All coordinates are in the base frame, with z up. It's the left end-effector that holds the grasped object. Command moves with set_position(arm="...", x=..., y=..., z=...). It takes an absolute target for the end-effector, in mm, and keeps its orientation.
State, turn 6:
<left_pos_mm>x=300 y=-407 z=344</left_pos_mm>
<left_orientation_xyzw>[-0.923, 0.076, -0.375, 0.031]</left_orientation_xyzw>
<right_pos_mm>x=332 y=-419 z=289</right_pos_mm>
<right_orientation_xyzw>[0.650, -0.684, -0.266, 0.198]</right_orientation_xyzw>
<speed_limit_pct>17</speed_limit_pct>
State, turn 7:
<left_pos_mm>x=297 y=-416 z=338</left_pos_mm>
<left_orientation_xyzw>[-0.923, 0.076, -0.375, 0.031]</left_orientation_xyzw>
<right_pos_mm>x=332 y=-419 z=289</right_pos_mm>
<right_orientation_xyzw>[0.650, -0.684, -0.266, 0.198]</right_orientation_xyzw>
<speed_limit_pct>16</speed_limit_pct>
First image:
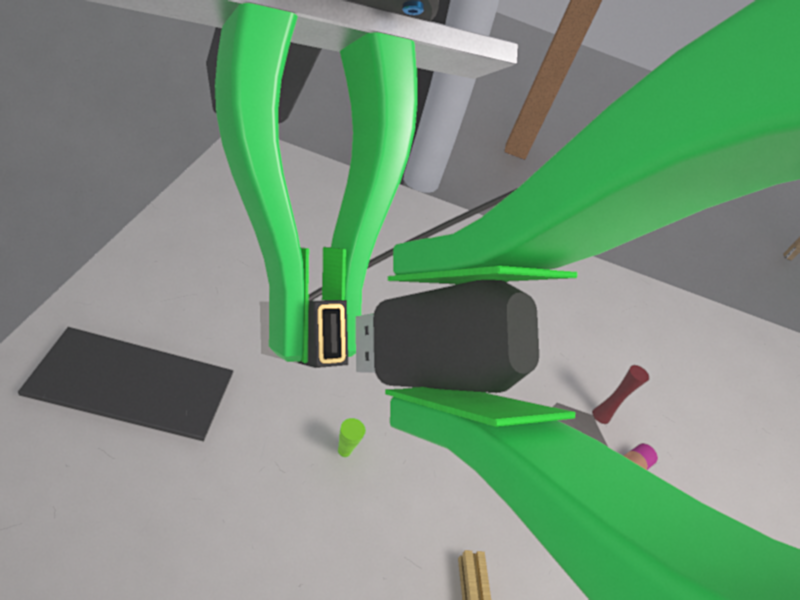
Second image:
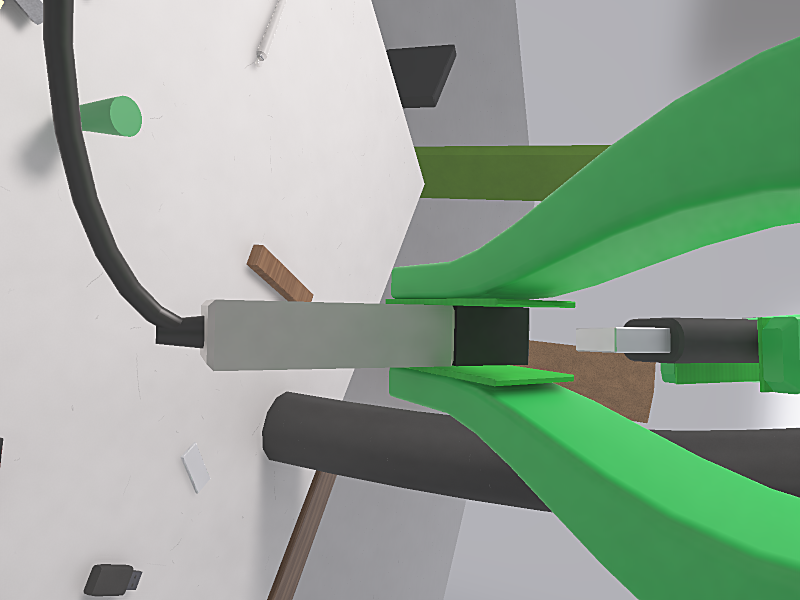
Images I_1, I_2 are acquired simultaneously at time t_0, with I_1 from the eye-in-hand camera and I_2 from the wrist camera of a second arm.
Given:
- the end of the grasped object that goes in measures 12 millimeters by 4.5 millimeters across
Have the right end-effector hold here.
set_position(arm="right", x=332, y=-419, z=289)

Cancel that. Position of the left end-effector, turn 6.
x=300 y=-407 z=344
